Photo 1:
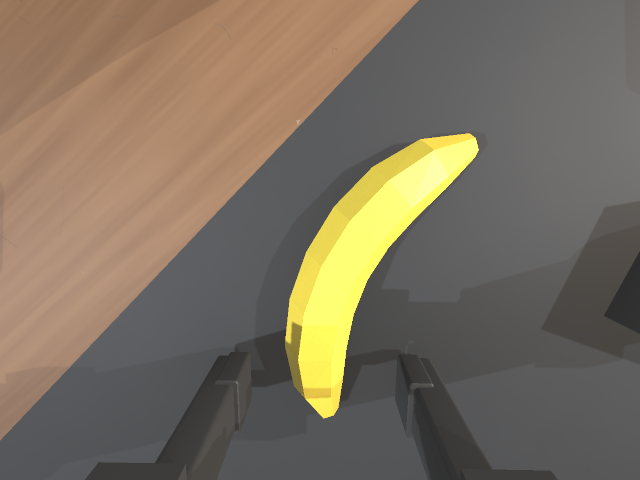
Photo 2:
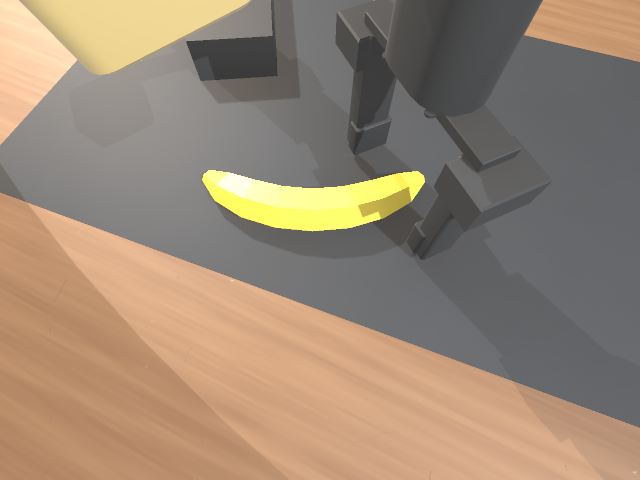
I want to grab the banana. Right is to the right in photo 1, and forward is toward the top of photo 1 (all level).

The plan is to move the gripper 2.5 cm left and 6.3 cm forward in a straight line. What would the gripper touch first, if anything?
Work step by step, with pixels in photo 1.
Path of the gripper's tip: [323, 376] to [264, 242]
Height above the table: 0.7 cm to 0.7 cm
After 4.2 cm, a finger hits the banana at [368, 277].
Answer: The banana
